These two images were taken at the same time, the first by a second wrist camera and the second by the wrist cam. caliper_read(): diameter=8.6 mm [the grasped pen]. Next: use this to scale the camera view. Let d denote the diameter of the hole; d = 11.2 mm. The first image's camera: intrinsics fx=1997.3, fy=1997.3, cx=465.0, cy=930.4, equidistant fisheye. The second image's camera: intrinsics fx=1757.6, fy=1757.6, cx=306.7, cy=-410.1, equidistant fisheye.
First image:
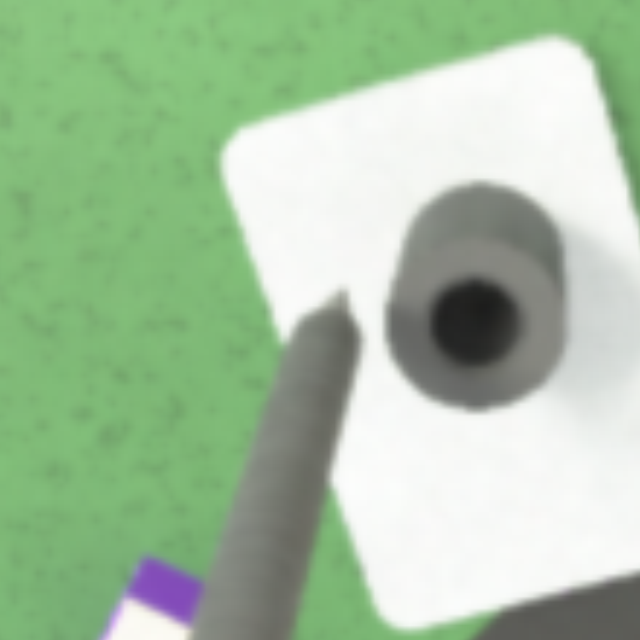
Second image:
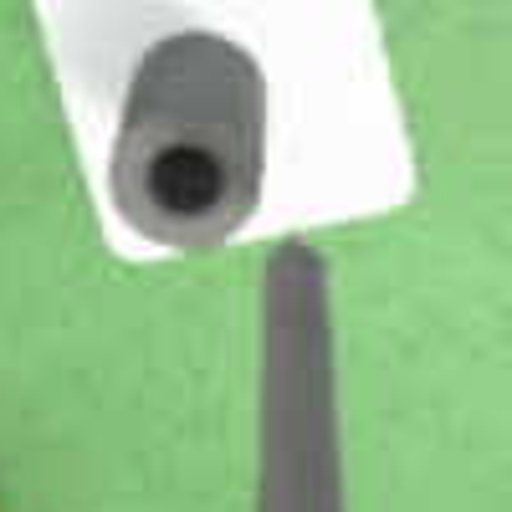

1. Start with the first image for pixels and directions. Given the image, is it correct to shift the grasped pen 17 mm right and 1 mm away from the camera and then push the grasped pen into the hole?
Not yet. Swing the grasped pen's tail end 6° toward the camera, pivoting on its leading end. Then make that move, and guide it straight in.
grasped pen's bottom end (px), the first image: x=343, y=288
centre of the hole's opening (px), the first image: x=475, y=325
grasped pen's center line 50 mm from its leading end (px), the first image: x=290, y=463
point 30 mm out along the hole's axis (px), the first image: x=467, y=400
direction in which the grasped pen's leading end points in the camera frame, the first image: [0.05, -0.62, 0.78]
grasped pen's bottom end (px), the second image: x=293, y=225
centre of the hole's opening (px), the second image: x=184, y=182
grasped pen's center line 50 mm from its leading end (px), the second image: x=297, y=371
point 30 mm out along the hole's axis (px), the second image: x=167, y=278
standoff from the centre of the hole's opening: 2 mm
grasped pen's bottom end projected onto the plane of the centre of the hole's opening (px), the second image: x=293, y=221
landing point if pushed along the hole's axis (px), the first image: x=344, y=285
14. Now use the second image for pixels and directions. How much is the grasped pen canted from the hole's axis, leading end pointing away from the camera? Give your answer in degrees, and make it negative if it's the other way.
6
